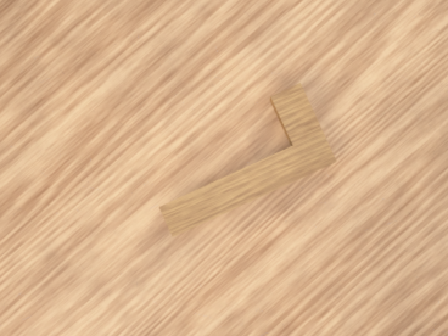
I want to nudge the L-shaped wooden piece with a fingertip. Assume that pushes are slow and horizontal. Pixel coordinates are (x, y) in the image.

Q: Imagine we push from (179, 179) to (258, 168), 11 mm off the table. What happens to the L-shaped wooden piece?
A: It slides, and turns counterclockwise by about 10° (seen from above).
